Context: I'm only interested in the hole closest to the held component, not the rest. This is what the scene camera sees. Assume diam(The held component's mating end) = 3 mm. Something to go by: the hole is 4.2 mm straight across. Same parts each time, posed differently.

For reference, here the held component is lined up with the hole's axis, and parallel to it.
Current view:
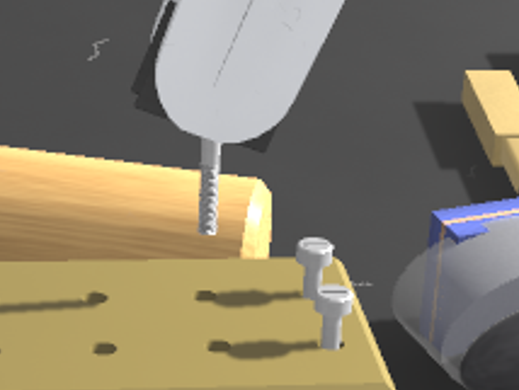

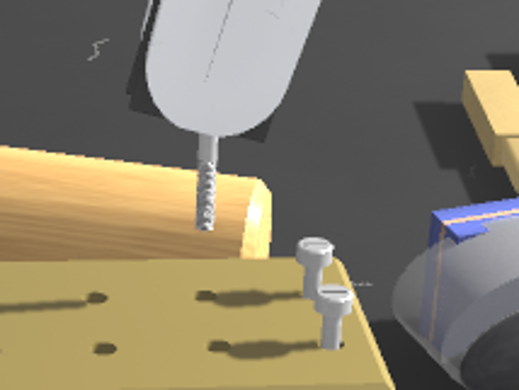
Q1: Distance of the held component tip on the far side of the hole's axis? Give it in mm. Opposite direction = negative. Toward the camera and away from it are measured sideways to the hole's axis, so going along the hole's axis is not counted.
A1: 0
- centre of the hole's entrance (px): (204, 296)
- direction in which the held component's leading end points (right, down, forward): [-0.05, 0.93, 0.37]
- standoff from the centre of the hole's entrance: 12 mm

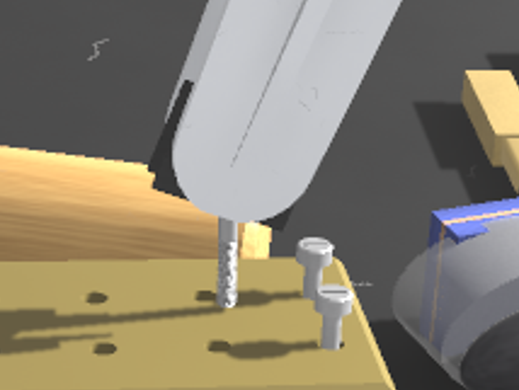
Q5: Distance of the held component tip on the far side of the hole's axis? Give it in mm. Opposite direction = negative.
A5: -4
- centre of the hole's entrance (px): (204, 296)
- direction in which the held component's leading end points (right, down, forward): [-0.03, 0.89, 0.46]
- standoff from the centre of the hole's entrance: 1 mm

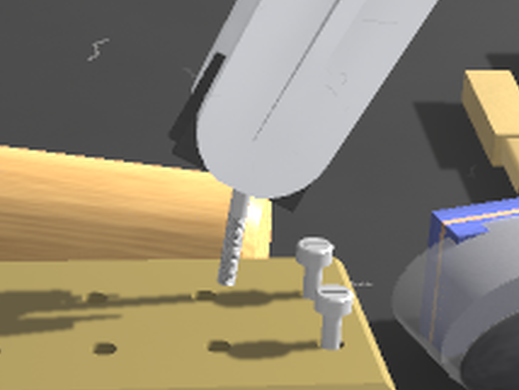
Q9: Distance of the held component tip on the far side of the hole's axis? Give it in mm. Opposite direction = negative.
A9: 0
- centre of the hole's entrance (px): (204, 296)
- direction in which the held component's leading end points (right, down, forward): [-0.17, 0.92, 0.35]
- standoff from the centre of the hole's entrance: 2 mm

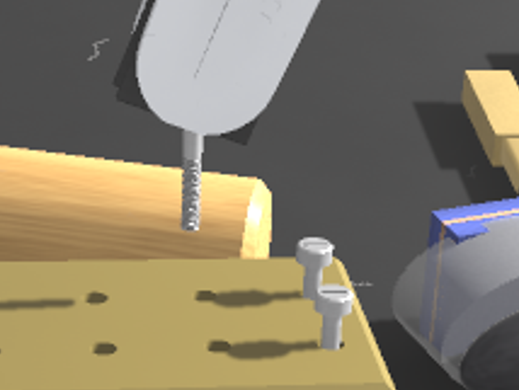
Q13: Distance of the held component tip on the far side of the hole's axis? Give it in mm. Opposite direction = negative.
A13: 0
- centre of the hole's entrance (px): (204, 296)
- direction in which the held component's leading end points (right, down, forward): [-0.04, 0.96, 0.29]
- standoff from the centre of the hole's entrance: 12 mm

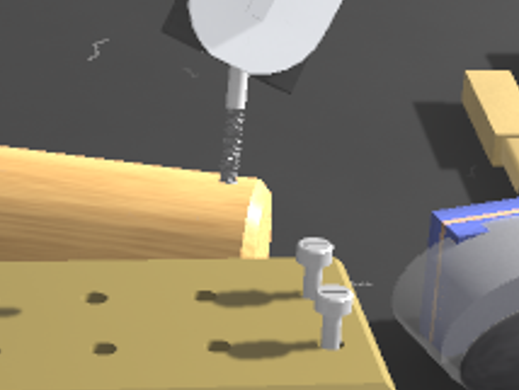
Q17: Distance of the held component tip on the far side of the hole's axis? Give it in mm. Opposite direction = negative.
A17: -1
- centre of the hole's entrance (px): (204, 296)
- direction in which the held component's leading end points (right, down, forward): [-0.10, 0.99, 0.07]
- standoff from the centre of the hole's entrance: 20 mm

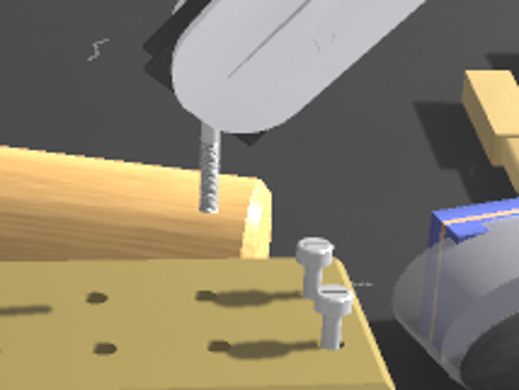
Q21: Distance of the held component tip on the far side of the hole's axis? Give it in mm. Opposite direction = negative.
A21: -1
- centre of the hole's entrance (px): (204, 296)
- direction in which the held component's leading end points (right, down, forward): [-0.03, 0.93, 0.37]
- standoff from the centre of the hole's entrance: 15 mm

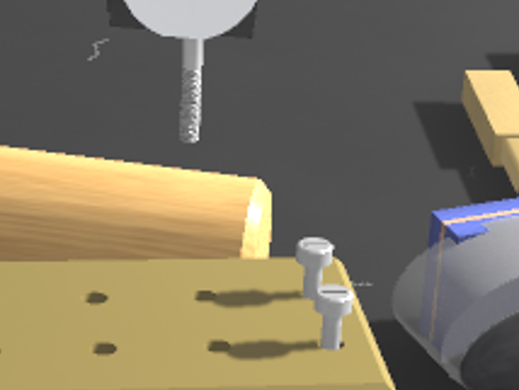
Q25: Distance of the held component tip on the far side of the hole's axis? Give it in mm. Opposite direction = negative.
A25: 0
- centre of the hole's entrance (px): (204, 296)
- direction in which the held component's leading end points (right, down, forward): [-0.05, 0.93, 0.36]
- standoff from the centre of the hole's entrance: 26 mm
